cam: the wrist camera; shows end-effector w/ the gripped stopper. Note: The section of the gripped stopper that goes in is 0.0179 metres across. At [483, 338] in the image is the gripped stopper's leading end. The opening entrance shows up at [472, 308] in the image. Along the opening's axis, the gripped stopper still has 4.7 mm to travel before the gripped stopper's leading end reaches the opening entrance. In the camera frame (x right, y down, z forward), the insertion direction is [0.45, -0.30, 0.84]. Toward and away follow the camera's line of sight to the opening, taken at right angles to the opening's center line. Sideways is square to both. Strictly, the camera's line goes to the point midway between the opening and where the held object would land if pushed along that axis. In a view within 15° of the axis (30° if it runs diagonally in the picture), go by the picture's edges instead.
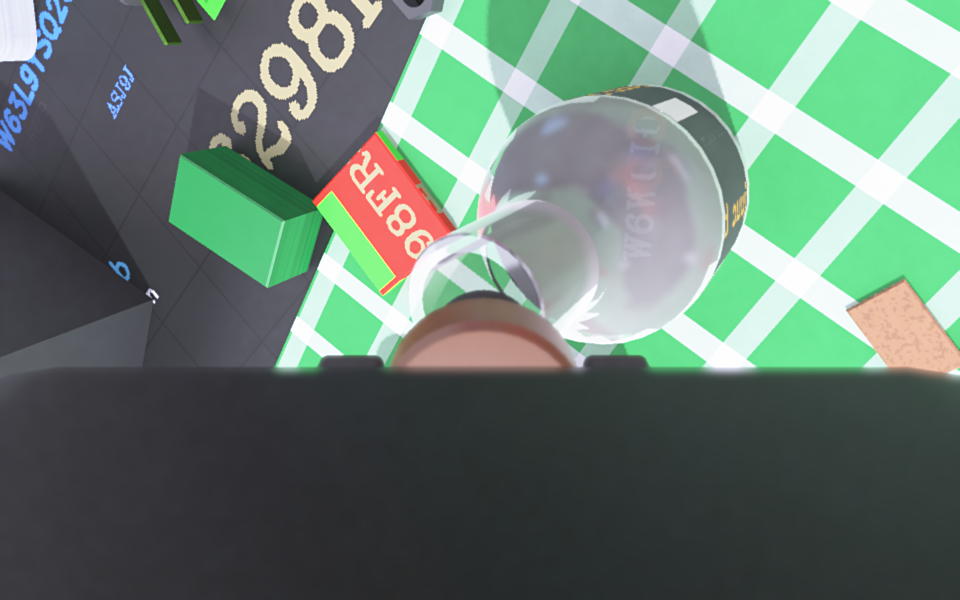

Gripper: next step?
Tilt the gripped stopper's back end 16.4° up in the image and 21.3° away from the camera, pivoting on its leading end. Move the gripped stopper 4.8 mm up in the image and 1.5 mm away from the camera. Then slide it straight in.

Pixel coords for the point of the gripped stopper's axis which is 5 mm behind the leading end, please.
[483, 351]

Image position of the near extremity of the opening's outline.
[512, 278]

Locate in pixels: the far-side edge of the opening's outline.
[435, 336]

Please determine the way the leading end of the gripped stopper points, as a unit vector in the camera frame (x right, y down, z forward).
[0.00, -0.32, 0.95]

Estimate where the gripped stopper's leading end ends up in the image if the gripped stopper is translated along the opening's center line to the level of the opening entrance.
[496, 328]
